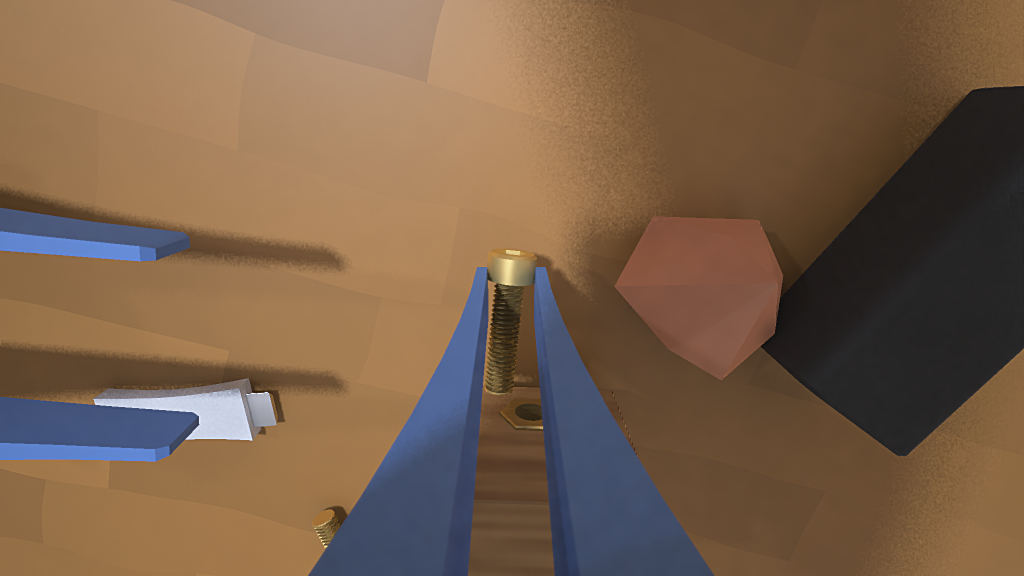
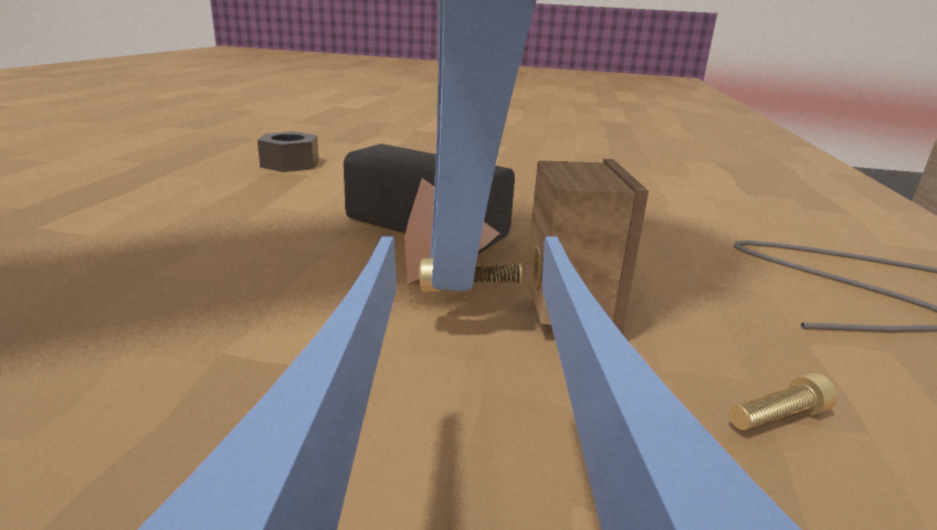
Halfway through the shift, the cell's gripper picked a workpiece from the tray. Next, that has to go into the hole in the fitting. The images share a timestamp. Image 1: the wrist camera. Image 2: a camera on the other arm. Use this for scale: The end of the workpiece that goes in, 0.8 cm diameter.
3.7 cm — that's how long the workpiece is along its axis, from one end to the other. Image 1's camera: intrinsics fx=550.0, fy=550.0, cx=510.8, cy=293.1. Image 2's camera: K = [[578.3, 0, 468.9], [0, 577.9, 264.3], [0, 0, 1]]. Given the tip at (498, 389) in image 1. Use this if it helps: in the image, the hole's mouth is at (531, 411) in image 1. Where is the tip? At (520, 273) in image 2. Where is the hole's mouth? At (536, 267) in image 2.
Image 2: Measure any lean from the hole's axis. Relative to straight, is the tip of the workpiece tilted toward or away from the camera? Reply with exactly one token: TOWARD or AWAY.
TOWARD

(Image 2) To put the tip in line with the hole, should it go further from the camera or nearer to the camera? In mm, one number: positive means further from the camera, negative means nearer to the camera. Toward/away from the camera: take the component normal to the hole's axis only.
9

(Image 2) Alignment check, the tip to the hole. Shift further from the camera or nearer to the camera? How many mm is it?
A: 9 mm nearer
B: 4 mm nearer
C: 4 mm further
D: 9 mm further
D

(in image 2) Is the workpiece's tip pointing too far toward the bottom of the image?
No

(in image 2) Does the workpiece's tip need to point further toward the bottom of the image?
Yes
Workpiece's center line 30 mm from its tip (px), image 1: (510, 280)
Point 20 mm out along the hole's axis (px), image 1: (536, 345)
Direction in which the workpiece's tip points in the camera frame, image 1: [-0.10, 0.97, 0.24]
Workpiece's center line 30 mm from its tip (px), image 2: (440, 274)
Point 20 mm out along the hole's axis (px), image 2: (484, 266)
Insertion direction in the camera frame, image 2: [1.00, 0.02, 0.07]
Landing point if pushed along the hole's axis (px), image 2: (540, 273)
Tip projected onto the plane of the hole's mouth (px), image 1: (497, 414)
